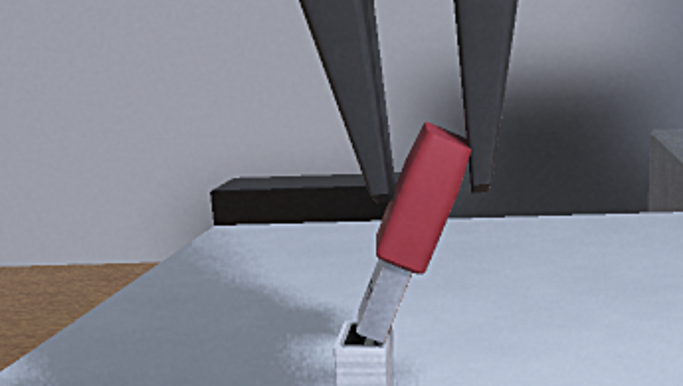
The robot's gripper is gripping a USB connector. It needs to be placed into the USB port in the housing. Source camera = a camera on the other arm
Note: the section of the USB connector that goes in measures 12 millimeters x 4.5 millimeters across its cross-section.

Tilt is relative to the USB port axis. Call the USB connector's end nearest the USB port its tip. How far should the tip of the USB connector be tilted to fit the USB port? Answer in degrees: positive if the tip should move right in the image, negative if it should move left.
+23°
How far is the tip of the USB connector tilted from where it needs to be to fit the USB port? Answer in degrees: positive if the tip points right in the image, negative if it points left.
-23°
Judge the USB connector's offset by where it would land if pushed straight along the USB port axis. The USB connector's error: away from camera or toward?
Toward the camera.
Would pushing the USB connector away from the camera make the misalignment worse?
No
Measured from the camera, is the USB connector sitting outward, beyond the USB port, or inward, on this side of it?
Inward
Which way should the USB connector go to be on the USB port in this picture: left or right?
left
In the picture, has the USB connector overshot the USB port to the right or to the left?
It has overshot to the right.
